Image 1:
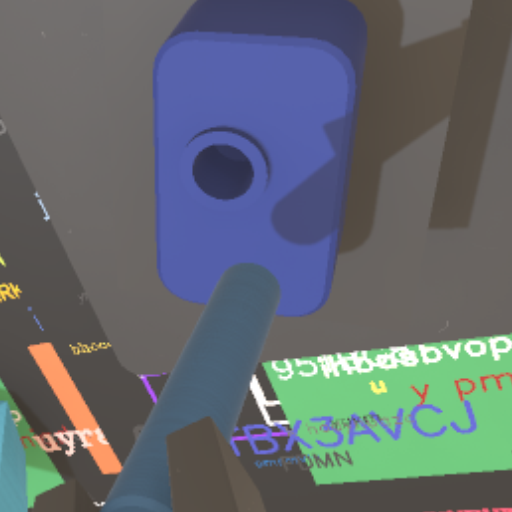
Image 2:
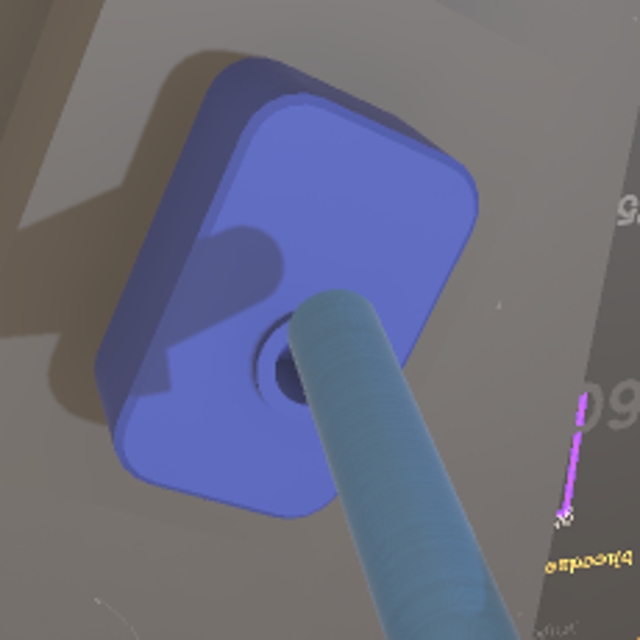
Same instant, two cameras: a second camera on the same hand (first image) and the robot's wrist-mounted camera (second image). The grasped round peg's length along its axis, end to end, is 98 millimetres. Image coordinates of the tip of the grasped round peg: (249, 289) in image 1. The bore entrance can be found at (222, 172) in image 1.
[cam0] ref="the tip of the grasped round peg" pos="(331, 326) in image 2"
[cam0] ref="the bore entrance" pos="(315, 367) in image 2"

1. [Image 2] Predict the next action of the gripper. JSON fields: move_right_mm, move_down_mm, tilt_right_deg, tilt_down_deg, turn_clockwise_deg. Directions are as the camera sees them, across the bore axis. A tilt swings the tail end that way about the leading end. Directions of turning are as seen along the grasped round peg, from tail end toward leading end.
{"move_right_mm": 4.0, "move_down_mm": 21.6, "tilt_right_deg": 4, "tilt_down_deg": -9, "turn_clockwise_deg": 0}
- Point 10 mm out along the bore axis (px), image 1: (214, 190)
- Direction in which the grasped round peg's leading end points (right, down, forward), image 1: [0.33, -0.43, 0.84]
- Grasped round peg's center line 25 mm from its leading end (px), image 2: (363, 408)
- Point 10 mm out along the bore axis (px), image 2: (328, 388)
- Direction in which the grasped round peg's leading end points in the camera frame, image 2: [-0.26, -0.60, 0.76]
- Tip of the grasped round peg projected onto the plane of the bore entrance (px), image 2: (291, 270)
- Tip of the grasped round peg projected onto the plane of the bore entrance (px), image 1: (268, 232)

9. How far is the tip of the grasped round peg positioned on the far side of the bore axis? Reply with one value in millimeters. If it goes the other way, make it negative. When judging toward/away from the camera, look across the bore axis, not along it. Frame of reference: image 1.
12.9

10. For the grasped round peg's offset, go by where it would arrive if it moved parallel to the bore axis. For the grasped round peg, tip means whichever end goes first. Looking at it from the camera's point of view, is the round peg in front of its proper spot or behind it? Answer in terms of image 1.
behind

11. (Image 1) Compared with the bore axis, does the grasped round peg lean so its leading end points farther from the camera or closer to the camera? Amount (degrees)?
10° farther
